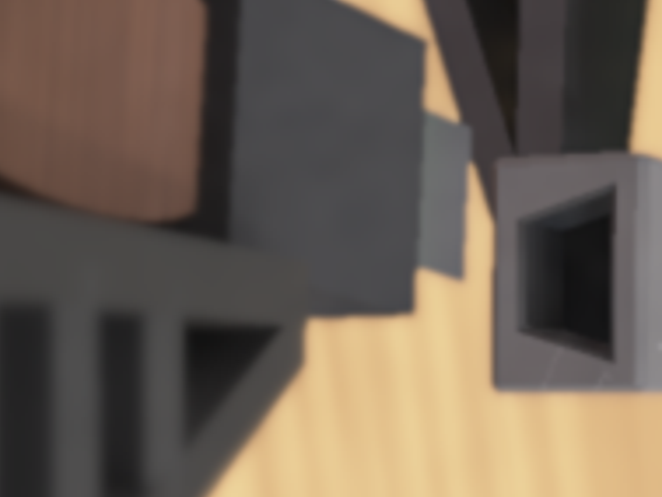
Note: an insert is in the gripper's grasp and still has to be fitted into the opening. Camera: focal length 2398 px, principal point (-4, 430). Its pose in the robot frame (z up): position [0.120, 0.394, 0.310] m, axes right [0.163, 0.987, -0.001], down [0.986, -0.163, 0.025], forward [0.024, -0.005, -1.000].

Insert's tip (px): (433, 208)
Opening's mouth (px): (565, 274)
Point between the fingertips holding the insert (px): (175, 84)
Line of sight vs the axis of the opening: 17°
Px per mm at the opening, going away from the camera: 24.1
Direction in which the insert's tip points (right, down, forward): [0.61, 0.10, 0.78]
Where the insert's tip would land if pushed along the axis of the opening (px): (514, 224)

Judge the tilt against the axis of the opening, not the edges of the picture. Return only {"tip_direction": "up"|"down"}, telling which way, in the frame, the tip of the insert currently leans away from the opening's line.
{"tip_direction": "down"}

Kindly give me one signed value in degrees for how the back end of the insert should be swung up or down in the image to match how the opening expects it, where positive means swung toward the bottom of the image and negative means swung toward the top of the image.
+5°

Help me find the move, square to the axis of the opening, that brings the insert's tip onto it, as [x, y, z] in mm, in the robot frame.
[2.4, 1.5, 1.1]

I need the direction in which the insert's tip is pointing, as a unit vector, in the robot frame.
[0.22, 0.58, -0.78]

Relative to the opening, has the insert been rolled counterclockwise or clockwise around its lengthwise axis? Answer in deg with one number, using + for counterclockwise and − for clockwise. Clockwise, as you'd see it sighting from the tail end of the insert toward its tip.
0

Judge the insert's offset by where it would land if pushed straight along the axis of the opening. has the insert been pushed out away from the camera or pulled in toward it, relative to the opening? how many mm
pushed out away from the camera, 3 mm

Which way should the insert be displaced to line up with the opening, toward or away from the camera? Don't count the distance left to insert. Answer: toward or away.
toward

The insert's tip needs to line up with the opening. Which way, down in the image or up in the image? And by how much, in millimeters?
Down, 2 mm

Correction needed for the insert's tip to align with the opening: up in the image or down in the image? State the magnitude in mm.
Down, 2 mm

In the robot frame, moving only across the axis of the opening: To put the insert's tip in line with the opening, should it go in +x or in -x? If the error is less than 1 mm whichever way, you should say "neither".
+x

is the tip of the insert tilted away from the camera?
no

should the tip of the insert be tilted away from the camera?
yes
